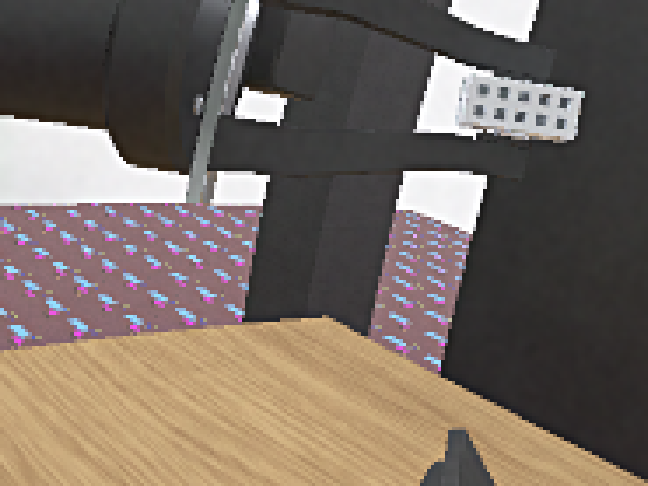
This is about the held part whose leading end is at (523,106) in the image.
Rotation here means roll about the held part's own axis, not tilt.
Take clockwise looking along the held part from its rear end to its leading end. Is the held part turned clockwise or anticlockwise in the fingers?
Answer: clockwise
